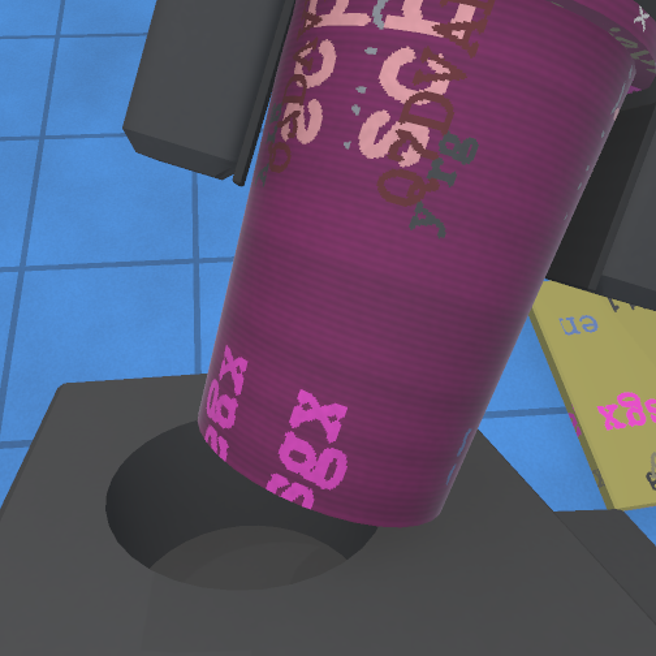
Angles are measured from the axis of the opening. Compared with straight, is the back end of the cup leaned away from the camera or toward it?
Away from the camera
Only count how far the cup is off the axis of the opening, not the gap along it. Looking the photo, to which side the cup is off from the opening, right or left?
Right
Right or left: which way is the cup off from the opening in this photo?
It's off to the right.
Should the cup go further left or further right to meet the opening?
left
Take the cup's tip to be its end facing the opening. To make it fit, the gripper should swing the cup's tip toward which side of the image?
Right
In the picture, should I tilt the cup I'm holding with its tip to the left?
No
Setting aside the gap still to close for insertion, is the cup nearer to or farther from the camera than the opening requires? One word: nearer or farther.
nearer
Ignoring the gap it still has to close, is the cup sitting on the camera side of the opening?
Yes
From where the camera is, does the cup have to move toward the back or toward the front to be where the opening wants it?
back
